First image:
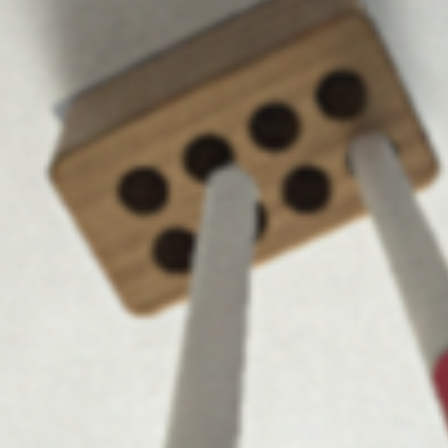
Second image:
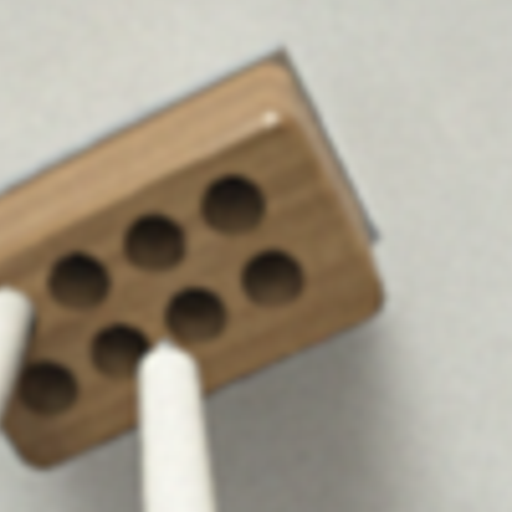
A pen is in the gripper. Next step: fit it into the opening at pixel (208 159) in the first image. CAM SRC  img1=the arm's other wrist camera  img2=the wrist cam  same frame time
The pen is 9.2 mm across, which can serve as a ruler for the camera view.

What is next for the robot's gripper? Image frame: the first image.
Swing the pen's back end 4° right, pivoting on its leading end. Shift the pen 5.1 mm left and 1.1 mm farther from the camera. Then slide it straight in.
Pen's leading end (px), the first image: [235, 164]
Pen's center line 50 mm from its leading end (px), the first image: [223, 262]
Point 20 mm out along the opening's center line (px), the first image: [210, 190]
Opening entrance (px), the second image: [195, 316]
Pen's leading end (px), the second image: [165, 340]
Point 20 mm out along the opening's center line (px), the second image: [193, 359]
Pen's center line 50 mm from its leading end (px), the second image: [176, 466]
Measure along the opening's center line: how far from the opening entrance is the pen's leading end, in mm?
Hard to tell from this far: roughly 0 to 14 mm. A closer look would settle it.
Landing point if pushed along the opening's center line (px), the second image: [167, 323]
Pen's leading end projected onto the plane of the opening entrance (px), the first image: [233, 152]
